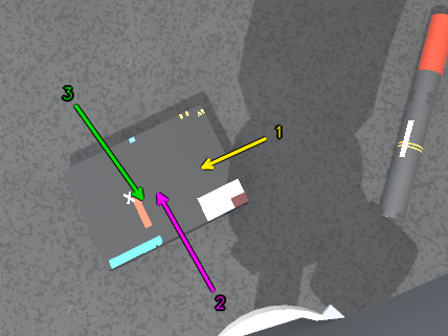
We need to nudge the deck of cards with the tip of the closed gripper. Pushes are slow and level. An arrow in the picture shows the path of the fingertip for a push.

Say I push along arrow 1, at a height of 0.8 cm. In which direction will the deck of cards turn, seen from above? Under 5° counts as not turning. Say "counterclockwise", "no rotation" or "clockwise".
no rotation
